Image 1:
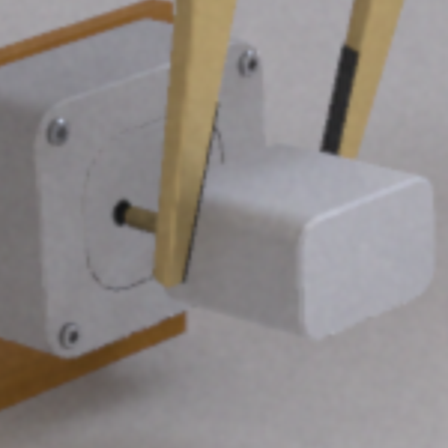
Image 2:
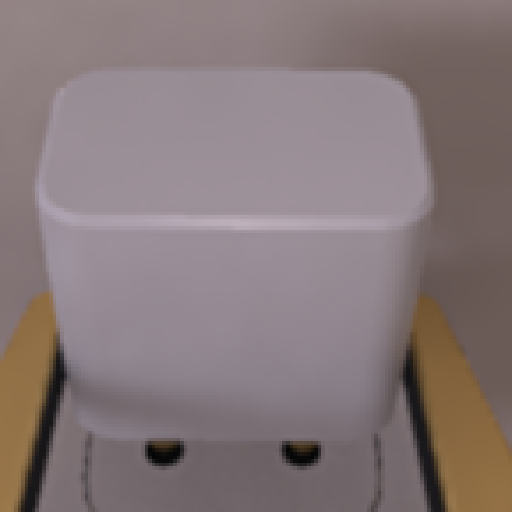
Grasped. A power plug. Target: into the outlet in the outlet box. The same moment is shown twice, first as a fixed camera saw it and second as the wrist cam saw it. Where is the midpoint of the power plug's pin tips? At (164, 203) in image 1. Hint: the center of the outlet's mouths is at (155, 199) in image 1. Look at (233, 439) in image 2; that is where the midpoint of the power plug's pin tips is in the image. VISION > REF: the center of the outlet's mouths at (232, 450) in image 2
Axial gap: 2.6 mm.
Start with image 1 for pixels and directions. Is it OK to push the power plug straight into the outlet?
Yes. It's lined up and straight, so guide it straight in.
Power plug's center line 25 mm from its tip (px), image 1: (257, 228)
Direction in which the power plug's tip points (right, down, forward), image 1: [-0.68, -0.23, 0.70]
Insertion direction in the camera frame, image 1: [-0.69, -0.22, 0.69]
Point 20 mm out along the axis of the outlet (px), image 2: (232, 362)
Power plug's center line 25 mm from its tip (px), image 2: (234, 321)
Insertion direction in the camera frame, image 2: [0.01, 0.75, 0.66]
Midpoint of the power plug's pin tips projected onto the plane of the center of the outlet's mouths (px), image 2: (233, 449)
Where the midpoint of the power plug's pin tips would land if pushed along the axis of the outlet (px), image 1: (154, 201)
